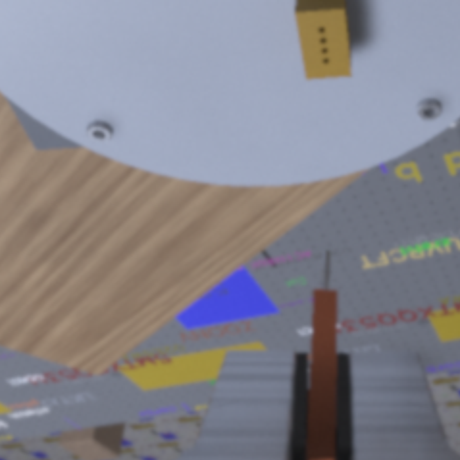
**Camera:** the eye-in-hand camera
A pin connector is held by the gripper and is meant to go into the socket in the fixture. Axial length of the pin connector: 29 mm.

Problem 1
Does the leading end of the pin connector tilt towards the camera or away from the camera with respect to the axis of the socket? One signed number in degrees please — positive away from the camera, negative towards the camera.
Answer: -8.1
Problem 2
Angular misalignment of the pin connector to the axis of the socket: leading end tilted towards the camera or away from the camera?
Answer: towards
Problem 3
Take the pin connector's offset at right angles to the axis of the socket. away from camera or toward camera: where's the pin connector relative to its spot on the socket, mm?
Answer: away from camera, 4.2 mm
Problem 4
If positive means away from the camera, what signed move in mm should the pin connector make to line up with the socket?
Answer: -4.2 mm
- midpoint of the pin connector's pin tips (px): [326, 262]
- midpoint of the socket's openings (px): [324, 46]
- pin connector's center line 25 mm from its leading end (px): [321, 431]
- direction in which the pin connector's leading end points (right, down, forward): [0.02, -0.84, 0.55]
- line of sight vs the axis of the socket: 41.2°
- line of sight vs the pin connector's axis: 65.0°
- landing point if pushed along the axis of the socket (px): [328, 62]
